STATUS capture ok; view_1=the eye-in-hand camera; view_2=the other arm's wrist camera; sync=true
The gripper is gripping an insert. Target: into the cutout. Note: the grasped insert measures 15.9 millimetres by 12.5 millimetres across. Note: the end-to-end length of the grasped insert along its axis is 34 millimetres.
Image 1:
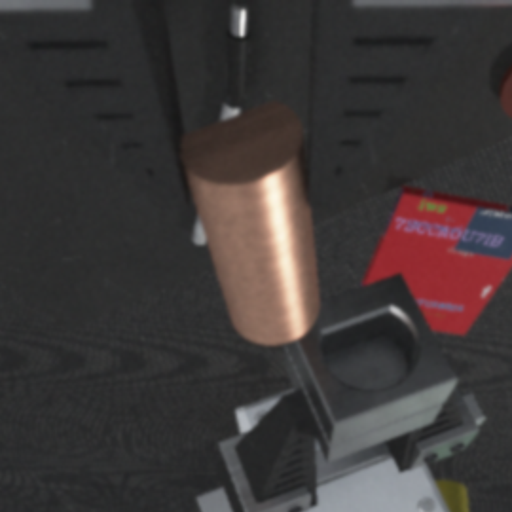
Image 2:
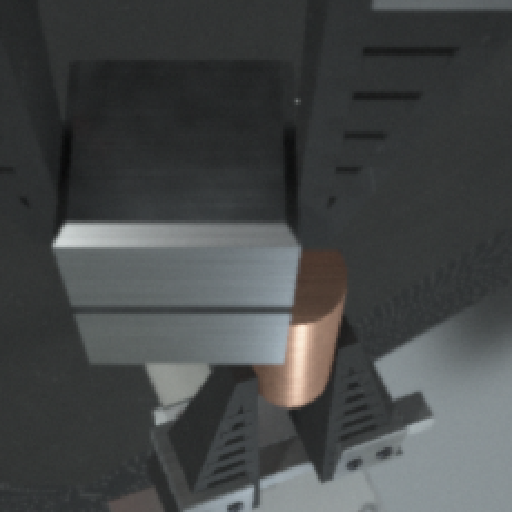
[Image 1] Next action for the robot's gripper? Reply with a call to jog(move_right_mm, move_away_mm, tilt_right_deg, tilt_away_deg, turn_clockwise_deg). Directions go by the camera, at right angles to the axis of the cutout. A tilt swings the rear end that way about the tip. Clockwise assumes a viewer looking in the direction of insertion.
jog(17.9, -0.2, 7, -5, 1)
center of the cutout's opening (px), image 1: (369, 344)
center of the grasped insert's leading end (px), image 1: (274, 307)
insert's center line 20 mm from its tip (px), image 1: (257, 222)
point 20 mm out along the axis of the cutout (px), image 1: (384, 284)
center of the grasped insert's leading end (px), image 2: (295, 277)
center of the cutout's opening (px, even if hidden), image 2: (188, 284)
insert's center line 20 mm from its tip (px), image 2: (291, 336)
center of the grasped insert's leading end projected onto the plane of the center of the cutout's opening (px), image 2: (301, 232)
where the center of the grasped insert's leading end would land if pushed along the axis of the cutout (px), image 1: (275, 334)
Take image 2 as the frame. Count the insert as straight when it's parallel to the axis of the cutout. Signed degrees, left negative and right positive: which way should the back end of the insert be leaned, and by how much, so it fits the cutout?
-3°
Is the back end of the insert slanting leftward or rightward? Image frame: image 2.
It slants rightward.
